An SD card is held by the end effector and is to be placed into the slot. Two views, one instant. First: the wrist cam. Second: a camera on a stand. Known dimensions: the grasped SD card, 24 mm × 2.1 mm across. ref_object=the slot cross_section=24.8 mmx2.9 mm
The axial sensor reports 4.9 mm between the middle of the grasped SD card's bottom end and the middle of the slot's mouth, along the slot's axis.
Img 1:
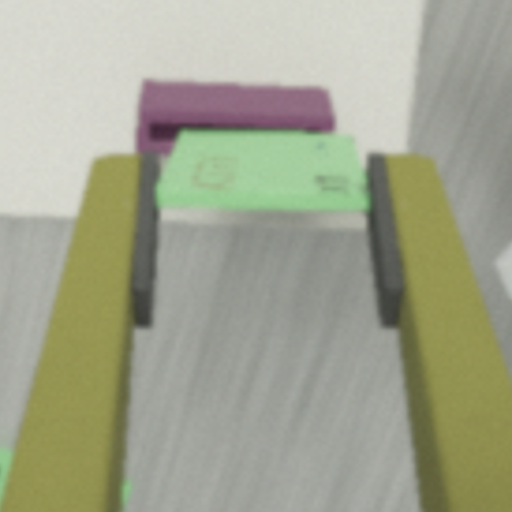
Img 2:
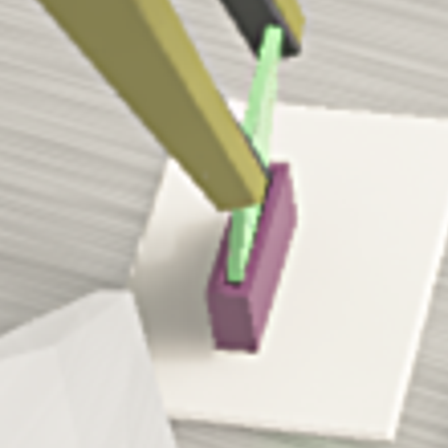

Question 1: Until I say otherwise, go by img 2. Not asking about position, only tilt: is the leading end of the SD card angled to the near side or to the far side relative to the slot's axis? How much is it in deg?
0°

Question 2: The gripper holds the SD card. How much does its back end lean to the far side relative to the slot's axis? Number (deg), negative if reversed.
0

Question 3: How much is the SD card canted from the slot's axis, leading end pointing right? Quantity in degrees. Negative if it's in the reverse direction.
-10

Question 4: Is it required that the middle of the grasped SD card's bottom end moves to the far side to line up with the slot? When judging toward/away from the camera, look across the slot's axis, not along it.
yes

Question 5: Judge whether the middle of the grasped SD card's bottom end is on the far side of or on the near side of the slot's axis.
near side
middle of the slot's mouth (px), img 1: (235, 136)
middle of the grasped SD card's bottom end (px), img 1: (267, 140)
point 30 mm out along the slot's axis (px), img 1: (237, 227)
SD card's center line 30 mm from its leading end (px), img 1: (262, 195)
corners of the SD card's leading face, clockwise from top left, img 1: (182, 131), (353, 134), (353, 148), (182, 145)
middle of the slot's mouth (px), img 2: (248, 226)
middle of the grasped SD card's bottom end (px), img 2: (248, 227)
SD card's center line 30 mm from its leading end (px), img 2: (259, 89)
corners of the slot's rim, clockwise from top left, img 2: (256, 168), (274, 169), (238, 285), (220, 283)
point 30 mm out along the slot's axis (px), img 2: (226, 94)
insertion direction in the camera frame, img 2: [0.10, 0.71, 0.69]
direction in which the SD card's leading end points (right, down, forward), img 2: [-0.07, 0.74, 0.67]
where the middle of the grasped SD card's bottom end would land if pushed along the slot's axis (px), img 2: (251, 248)
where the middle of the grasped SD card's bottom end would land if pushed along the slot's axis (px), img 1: (266, 127)
